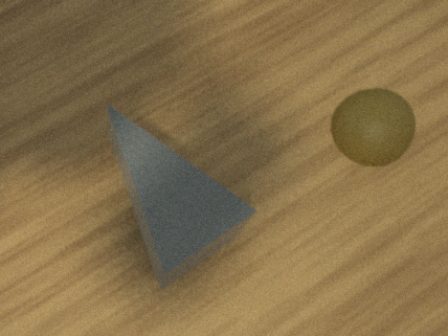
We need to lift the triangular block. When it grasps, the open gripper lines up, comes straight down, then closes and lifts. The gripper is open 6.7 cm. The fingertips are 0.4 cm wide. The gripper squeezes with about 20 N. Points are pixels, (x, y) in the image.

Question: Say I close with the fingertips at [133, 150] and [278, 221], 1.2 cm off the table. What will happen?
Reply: A finger hits the triangular block on the way in.
